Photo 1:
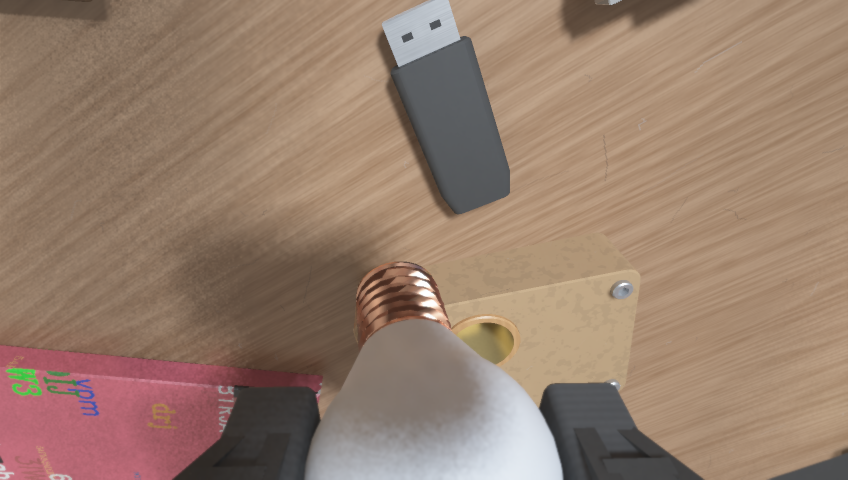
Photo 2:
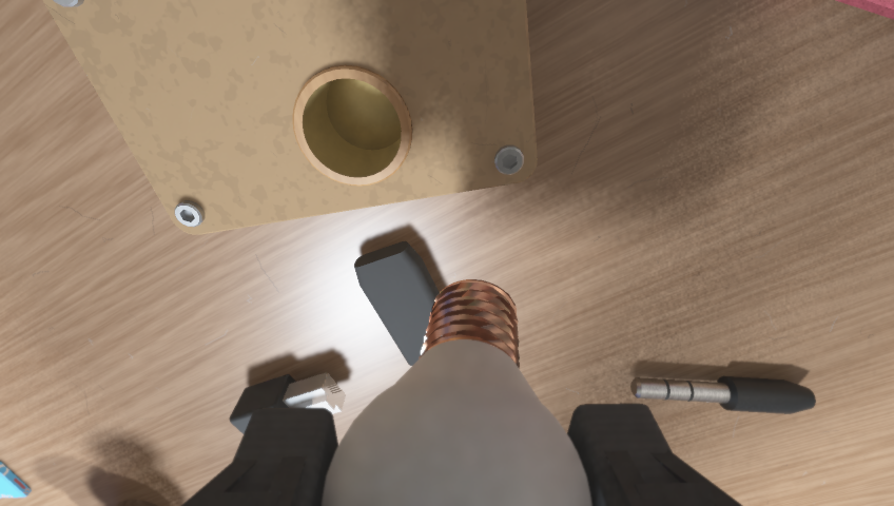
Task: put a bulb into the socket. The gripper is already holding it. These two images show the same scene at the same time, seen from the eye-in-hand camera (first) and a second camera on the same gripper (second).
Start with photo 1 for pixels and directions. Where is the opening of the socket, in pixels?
(482, 346)
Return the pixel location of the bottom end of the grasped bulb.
(396, 292)
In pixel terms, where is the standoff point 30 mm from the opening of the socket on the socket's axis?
(510, 451)
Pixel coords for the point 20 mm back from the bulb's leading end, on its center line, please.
(412, 370)
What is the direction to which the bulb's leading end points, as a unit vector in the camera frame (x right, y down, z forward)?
[-0.18, -0.53, 0.83]
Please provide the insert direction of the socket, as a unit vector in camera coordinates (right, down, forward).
[-0.08, -0.53, 0.84]
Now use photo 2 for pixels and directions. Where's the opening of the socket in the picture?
(352, 131)
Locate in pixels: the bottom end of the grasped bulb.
(474, 312)
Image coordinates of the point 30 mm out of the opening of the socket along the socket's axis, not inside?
(302, 198)
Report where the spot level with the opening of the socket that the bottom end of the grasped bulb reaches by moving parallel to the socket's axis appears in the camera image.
(471, 274)
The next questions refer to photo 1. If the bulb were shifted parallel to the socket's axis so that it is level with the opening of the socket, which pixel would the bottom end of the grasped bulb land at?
(395, 256)
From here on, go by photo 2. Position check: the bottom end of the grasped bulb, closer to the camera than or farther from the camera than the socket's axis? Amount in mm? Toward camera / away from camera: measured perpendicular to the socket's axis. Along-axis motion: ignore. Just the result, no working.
26.9 mm farther
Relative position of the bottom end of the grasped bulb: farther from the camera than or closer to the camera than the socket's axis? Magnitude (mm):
26.9 mm farther
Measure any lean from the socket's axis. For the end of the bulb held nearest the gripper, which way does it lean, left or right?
left
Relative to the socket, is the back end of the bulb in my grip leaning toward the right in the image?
No
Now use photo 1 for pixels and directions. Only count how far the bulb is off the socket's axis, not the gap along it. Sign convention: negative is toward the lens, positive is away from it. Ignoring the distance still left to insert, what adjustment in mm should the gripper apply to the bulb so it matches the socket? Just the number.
35.0
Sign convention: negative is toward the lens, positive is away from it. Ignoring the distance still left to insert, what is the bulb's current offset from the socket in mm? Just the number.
-35.0
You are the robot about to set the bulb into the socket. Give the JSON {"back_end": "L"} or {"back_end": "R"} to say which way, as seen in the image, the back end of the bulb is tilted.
{"back_end": "R"}
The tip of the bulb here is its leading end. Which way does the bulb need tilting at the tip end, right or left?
Right
